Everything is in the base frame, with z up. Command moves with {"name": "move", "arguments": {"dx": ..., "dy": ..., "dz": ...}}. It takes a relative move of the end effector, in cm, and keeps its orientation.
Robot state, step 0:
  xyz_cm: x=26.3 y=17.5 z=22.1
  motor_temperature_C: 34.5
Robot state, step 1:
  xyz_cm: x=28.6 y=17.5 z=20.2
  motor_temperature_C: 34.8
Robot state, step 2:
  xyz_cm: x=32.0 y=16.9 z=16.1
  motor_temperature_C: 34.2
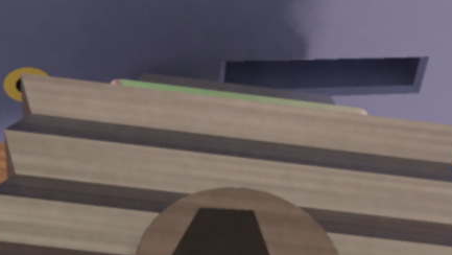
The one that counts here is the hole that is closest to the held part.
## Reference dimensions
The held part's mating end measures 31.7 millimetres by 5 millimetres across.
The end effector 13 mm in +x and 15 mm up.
{"name": "move", "arguments": {"dx": 1.3, "dy": 0.0, "dz": 1.5}}

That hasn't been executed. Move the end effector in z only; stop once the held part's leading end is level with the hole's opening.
{"name": "move", "arguments": {"dx": 0.0, "dy": 0.0, "dz": -0.4}}
